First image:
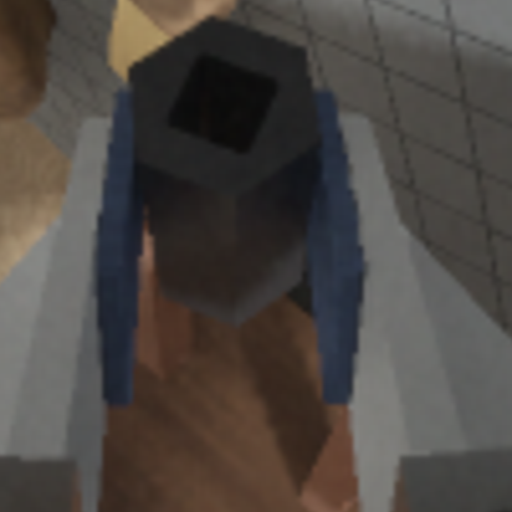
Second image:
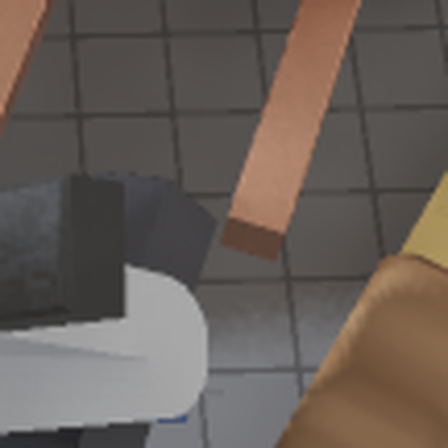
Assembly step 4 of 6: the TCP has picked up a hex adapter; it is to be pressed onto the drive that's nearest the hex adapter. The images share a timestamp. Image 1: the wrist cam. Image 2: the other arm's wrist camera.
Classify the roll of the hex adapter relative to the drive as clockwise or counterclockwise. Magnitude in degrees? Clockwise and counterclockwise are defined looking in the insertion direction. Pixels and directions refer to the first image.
20° counterclockwise

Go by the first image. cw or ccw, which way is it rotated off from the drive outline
ccw
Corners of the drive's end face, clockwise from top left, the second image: (227, 215), (285, 233), (275, 262), (219, 244)
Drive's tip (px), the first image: (143, 185)
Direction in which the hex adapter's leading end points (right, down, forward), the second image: [0.33, -0.84, 0.42]
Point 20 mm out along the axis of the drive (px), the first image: (133, 91)
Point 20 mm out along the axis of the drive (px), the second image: (198, 400)

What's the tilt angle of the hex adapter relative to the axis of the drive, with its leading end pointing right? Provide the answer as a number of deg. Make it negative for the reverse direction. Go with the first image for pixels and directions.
+1
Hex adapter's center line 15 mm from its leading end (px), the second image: (109, 328)
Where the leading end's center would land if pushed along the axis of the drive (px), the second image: (150, 208)
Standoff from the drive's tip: 0 mm
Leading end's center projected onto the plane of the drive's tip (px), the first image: (227, 254)
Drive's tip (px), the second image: (252, 239)
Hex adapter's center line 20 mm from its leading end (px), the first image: (225, 171)
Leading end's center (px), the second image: (149, 211)
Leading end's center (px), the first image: (227, 253)

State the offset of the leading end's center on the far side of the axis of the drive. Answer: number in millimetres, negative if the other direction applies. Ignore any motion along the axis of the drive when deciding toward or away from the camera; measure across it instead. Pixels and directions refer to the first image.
-8

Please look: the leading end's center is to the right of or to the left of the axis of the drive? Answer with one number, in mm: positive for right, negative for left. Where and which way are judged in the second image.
-11

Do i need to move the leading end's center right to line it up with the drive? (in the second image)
Yes

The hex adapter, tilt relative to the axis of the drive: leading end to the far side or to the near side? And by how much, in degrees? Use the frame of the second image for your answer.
1° to the far side
